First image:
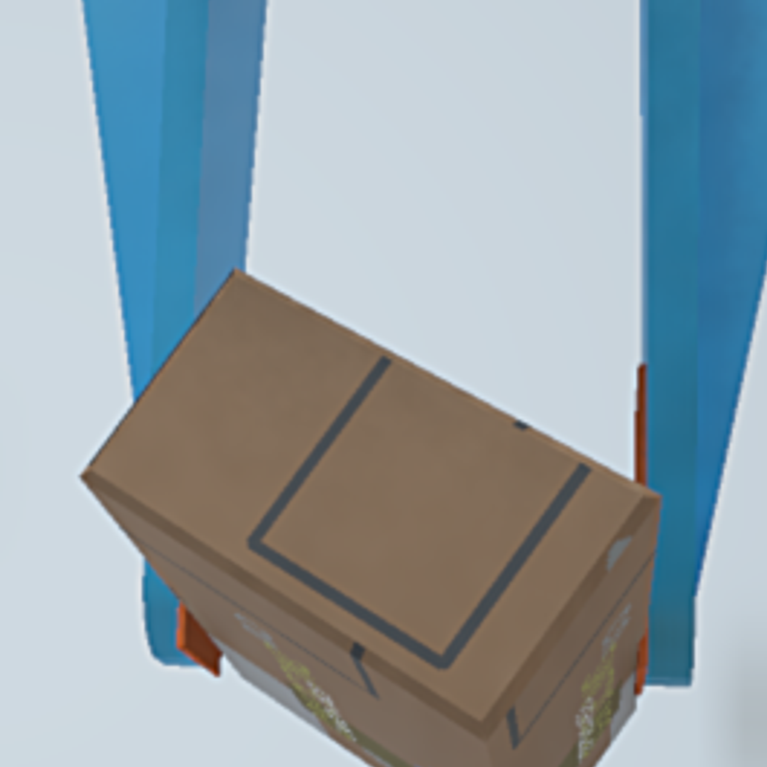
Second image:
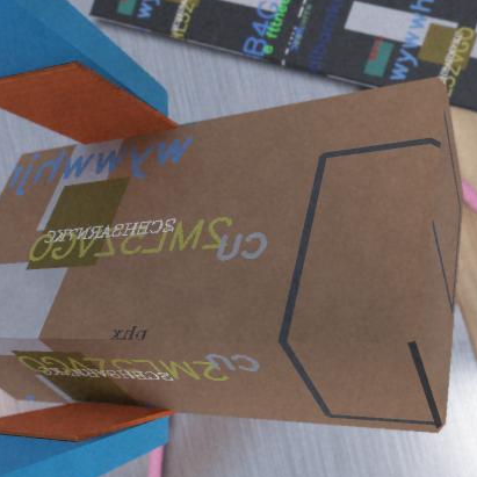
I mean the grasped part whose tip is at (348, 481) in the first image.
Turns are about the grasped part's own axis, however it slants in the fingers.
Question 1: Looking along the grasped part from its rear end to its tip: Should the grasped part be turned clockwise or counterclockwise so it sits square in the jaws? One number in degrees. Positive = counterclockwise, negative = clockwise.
-32
